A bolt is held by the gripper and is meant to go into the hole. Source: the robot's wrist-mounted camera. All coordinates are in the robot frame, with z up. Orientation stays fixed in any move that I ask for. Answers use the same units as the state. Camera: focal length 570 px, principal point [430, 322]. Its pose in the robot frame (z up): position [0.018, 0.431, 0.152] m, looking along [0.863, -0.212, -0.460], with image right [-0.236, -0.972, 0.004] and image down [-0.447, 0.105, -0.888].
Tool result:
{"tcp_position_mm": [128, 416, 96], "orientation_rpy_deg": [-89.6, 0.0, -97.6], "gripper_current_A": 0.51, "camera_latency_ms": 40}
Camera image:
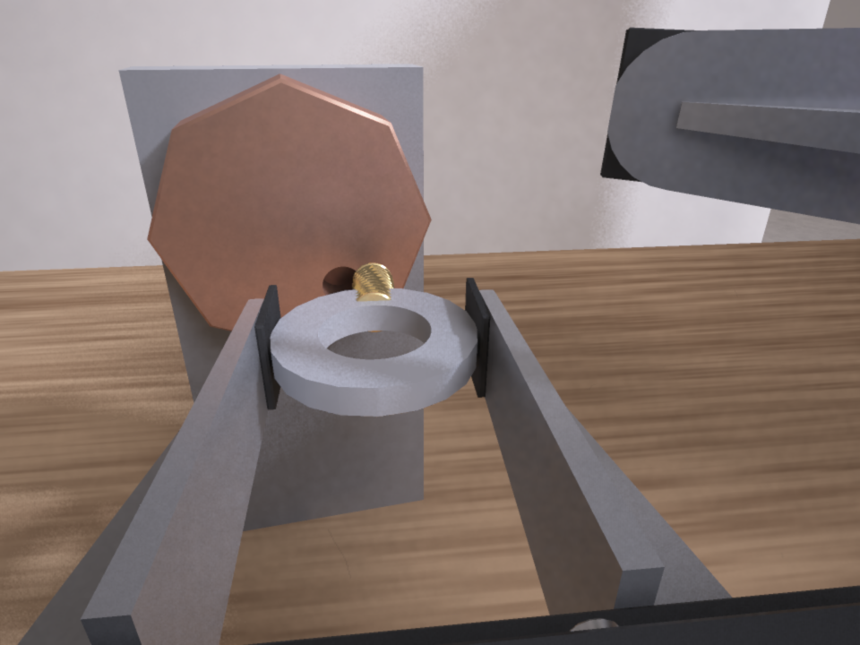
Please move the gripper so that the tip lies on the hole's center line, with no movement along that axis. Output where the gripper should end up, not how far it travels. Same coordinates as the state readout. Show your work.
Now at [128, 416, 96]
Move by [0, 7, -4]
x: 128 + 0 = 128
y: 416 + 7 = 423
z: 96 - 4 = 92
Answer: [128, 423, 92]

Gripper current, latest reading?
0.51 A
